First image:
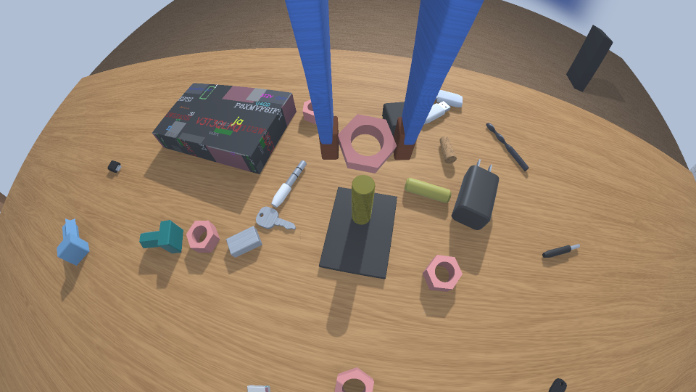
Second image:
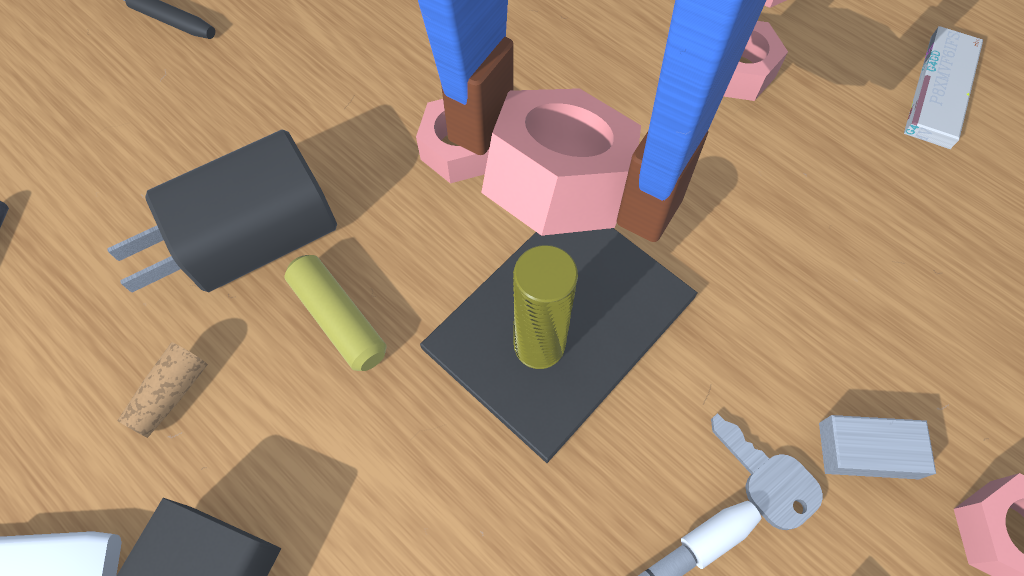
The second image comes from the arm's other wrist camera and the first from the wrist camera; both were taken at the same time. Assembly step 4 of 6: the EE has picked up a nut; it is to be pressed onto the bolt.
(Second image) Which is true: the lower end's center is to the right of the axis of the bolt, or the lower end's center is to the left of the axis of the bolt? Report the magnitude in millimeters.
0.1 mm left

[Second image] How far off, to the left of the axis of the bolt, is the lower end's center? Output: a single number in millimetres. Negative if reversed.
+0.1

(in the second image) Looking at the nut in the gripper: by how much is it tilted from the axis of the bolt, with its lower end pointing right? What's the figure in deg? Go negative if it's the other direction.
-8

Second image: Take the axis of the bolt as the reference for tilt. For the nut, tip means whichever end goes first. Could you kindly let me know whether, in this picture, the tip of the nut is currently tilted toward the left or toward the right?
The tip is tilted toward the left.

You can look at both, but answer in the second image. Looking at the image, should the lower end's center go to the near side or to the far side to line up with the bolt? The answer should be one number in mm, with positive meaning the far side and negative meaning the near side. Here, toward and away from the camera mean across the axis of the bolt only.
+0.1

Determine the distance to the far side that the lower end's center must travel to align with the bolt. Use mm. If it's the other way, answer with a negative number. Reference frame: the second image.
+0.1

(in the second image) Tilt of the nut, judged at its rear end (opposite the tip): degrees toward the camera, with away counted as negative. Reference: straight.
-20°

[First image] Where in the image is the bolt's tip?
x=363, y=184

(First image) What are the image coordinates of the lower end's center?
x=365, y=148

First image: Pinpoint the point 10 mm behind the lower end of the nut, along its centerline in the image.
x=366, y=142

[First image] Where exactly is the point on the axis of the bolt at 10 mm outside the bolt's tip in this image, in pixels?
x=363, y=176

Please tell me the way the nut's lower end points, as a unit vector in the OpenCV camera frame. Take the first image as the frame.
[0.00, 0.12, 0.99]

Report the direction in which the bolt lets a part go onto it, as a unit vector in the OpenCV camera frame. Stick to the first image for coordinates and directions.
[0.02, 0.48, 0.88]

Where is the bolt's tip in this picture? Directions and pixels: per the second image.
x=545, y=272

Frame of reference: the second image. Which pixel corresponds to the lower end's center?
x=553, y=188

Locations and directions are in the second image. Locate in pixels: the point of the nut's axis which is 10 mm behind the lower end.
x=565, y=145

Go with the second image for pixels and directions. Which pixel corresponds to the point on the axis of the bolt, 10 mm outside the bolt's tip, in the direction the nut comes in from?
x=547, y=253

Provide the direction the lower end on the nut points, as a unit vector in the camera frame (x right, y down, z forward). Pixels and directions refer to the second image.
[-0.17, 0.67, 0.72]

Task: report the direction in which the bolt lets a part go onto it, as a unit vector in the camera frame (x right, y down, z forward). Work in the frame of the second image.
[0.00, 0.41, 0.91]

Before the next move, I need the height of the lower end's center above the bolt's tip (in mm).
37.6

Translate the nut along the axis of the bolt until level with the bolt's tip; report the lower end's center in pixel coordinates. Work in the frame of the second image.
x=545, y=272

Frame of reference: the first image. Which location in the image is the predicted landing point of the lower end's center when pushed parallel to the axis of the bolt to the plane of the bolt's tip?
x=363, y=184
